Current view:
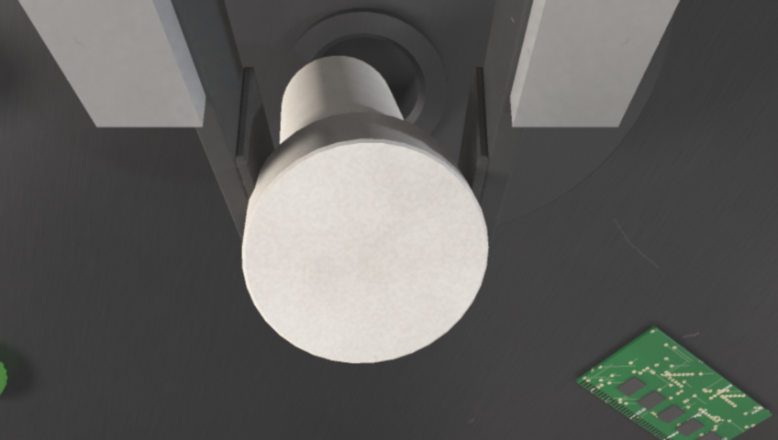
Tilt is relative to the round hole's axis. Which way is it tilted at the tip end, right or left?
left
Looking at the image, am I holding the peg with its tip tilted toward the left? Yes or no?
Yes
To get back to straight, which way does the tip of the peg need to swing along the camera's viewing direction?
Toward the camera
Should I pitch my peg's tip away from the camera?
No.
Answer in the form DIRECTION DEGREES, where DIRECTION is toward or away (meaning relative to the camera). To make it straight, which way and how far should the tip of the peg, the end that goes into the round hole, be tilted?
toward 15
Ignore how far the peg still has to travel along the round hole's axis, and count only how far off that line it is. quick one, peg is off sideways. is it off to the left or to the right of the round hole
to the left
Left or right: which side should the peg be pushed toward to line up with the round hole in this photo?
right
